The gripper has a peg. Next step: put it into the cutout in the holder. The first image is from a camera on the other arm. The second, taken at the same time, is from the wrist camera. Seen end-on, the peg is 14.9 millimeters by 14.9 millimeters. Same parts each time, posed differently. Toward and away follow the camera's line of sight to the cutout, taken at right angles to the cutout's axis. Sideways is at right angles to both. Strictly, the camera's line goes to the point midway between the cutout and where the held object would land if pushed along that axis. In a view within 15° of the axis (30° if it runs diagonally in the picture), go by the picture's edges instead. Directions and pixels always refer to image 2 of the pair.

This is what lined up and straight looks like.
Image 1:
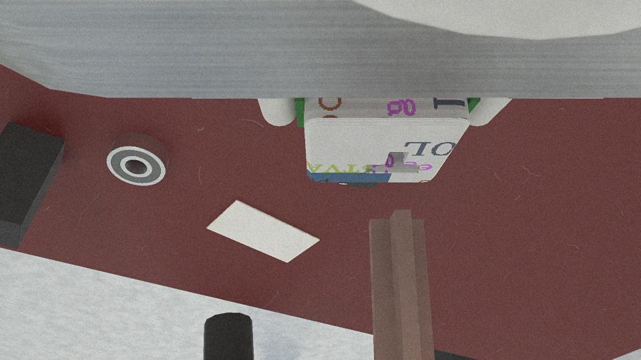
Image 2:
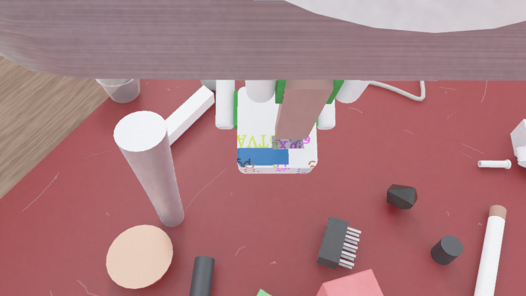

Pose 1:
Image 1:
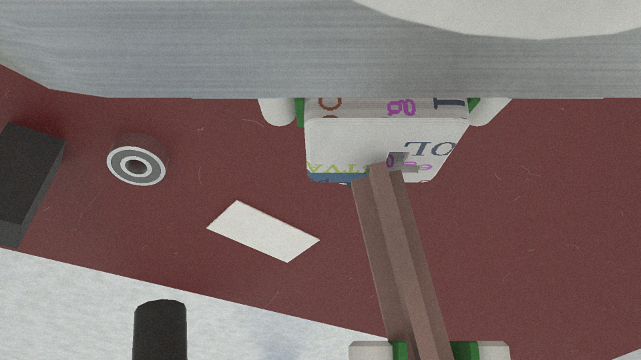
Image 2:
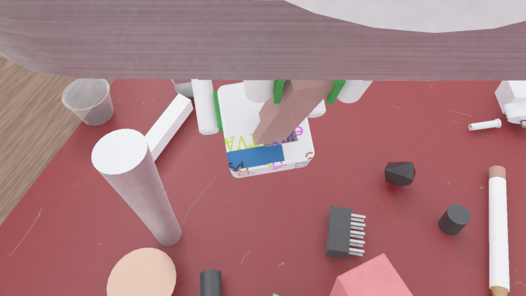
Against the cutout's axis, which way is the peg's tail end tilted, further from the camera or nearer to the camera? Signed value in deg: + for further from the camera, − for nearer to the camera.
4
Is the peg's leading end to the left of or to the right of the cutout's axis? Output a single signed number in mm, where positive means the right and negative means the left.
-5.3
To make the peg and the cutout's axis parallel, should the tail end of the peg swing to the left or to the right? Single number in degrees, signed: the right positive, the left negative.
-10
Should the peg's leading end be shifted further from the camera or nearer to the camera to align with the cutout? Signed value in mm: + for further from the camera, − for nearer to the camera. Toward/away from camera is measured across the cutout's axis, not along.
1.7
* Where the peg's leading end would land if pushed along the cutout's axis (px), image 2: (266, 128)
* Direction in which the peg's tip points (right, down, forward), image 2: [-0.21, 0.27, 0.94]

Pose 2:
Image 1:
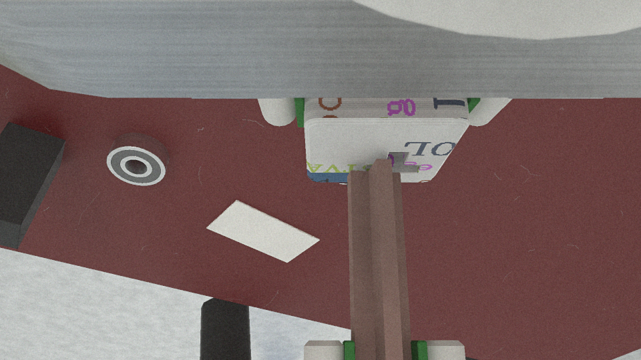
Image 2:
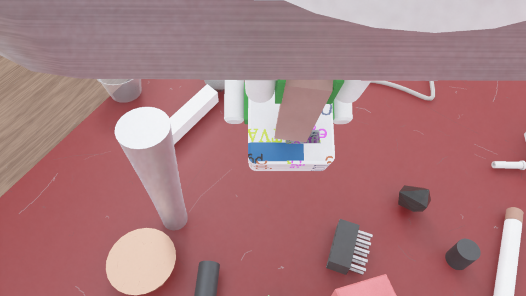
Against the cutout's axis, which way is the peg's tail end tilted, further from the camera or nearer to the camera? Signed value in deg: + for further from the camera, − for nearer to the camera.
0
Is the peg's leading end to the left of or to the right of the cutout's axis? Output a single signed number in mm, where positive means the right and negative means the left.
-4.9
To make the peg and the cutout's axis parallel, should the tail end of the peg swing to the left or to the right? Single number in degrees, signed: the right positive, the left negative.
0
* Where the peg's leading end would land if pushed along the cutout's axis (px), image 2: (291, 126)
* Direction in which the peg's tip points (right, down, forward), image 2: [-0.02, 0.24, 0.97]

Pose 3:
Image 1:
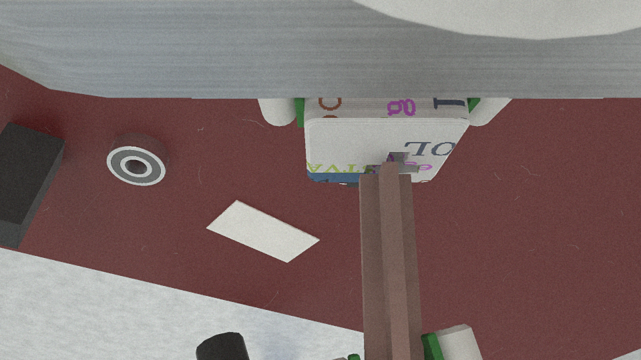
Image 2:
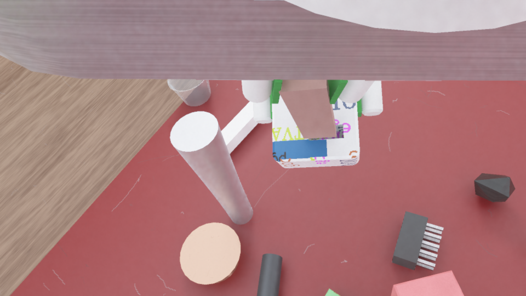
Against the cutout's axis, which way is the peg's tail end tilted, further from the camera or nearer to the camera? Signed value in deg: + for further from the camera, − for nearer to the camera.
0
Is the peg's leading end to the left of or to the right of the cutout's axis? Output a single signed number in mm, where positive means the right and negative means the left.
-2.6
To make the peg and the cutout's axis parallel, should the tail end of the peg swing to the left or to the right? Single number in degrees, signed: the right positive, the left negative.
0
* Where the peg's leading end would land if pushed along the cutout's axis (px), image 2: (319, 123)
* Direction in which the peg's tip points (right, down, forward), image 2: [0.23, 0.22, 0.95]

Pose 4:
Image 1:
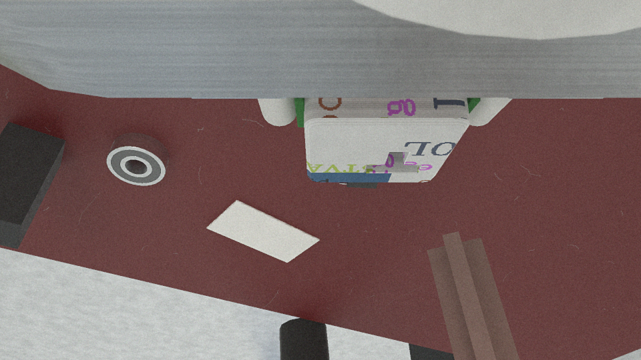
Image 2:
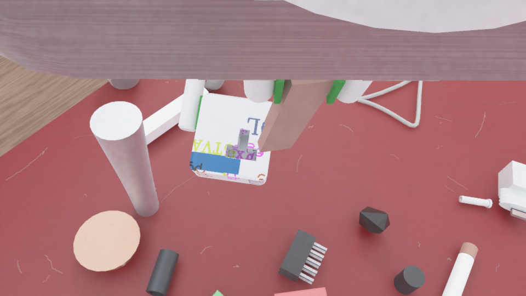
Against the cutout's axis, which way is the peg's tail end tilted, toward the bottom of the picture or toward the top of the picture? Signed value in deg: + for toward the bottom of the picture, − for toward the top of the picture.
-7
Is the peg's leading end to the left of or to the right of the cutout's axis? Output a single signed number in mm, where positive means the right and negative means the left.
14.3
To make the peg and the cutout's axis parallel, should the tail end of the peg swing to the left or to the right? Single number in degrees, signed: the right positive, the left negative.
-9
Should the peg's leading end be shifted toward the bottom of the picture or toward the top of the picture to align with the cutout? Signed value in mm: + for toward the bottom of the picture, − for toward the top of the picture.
-1.6
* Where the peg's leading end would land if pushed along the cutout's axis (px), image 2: (270, 147)
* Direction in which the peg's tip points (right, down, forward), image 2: [-0.17, 0.35, 0.92]

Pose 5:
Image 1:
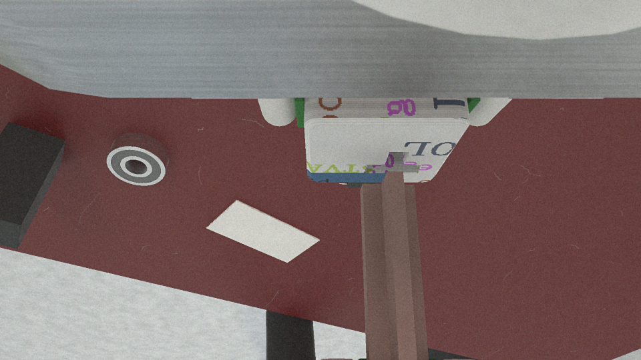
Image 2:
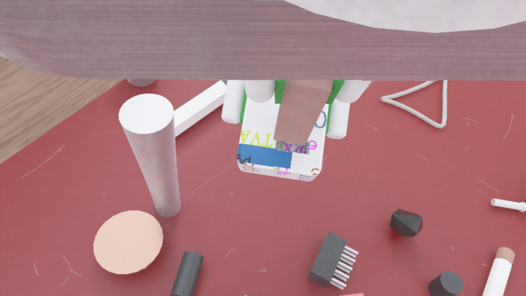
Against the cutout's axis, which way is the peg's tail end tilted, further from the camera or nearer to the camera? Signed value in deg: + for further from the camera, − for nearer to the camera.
1
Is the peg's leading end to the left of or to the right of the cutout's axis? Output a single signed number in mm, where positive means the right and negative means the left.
-2.4
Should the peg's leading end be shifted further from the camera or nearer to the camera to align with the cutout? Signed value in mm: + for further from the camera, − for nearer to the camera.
-1.4
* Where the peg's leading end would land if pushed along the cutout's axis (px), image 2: (290, 131)
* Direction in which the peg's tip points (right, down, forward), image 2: [-0.03, 0.27, 0.96]
